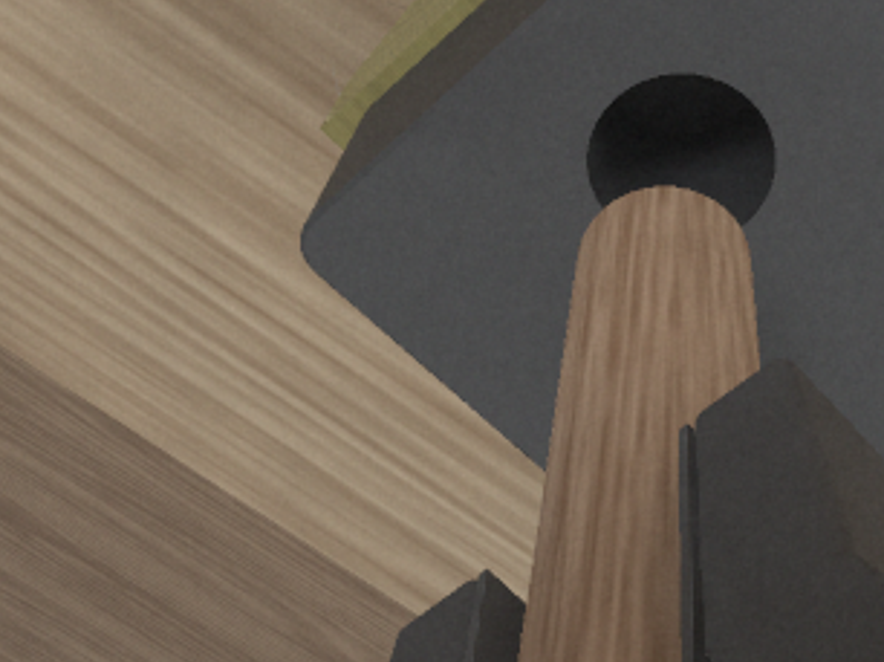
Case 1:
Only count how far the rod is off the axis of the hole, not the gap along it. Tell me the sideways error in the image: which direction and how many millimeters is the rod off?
Left, 1.6 mm

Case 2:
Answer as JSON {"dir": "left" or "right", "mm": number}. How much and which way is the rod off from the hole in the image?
{"dir": "left", "mm": 1.6}

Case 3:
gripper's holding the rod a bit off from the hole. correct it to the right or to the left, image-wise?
to the right

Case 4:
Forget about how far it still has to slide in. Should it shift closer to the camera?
No

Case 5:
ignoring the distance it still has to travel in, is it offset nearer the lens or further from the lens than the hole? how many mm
nearer the lens, 1.0 mm

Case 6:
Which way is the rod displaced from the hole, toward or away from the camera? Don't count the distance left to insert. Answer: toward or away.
toward
